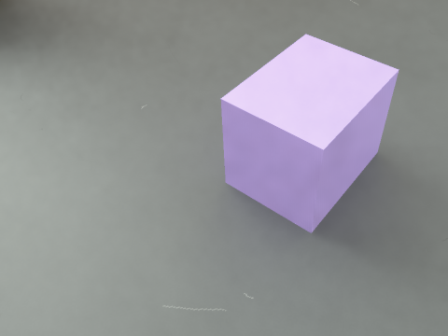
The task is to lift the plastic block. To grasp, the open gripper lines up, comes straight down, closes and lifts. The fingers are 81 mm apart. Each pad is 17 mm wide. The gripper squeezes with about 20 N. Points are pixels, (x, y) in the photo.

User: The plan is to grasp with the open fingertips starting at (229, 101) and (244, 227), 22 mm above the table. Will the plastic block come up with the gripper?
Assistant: No
